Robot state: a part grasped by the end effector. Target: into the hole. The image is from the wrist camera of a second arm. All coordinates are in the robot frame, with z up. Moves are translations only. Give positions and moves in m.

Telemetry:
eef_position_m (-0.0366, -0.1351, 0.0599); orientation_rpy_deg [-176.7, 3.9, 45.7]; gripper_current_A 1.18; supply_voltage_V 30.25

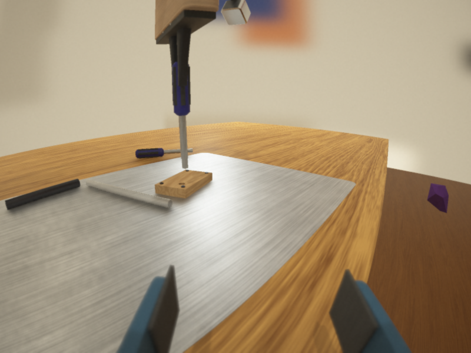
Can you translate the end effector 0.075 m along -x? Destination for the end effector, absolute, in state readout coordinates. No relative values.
(-0.1116, -0.1351, 0.0599)
